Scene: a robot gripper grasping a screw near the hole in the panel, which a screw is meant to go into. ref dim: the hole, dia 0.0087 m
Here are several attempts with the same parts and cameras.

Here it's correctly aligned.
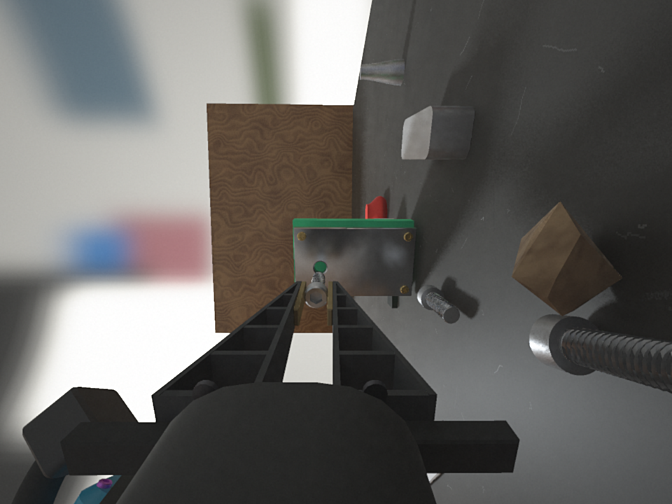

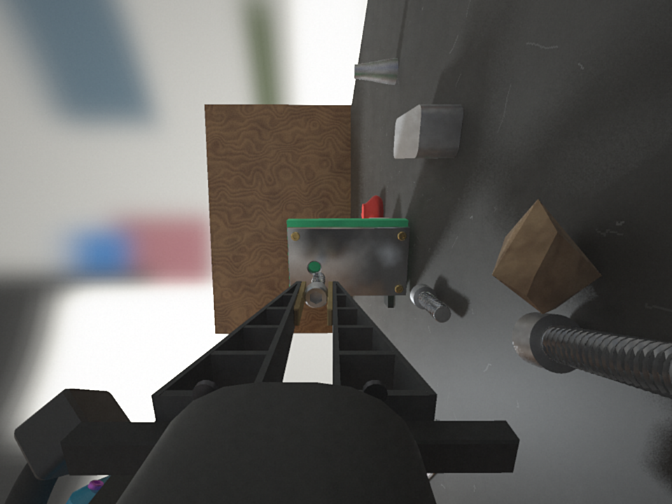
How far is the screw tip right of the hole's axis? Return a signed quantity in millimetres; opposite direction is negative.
+4.0

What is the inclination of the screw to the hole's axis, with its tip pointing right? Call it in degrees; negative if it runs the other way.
0
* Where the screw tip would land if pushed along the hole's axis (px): (320, 267)
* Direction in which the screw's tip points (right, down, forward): [-0.01, -0.24, 0.97]

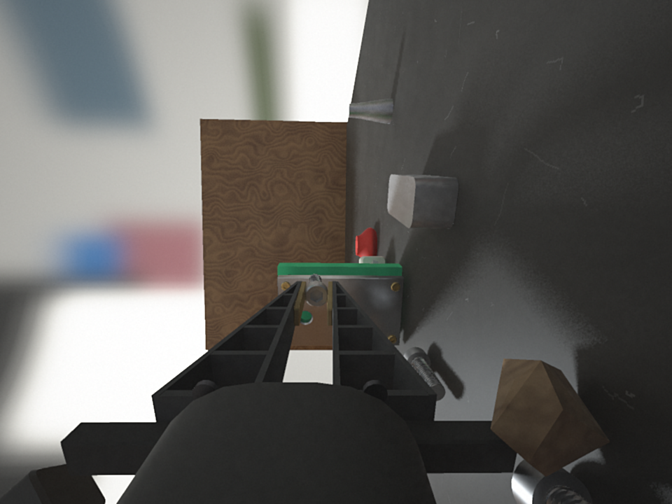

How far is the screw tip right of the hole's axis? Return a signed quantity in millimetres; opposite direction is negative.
+2.3

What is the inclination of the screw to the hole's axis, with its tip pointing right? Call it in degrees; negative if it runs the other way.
-4

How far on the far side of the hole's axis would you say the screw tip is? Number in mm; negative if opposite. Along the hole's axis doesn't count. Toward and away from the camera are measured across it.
-29.6
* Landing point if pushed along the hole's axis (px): (315, 276)
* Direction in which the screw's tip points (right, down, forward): [-0.10, -0.17, 0.98]

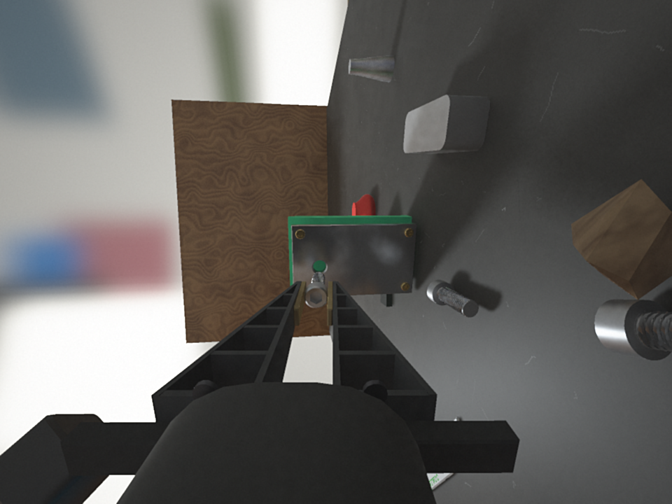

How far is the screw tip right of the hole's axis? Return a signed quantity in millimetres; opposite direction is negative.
-1.8

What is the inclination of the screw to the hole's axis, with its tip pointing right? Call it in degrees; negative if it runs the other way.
+6

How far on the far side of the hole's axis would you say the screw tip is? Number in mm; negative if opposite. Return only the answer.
+3.0
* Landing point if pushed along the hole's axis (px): (317, 271)
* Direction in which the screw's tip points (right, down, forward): [-0.01, -0.24, 0.97]
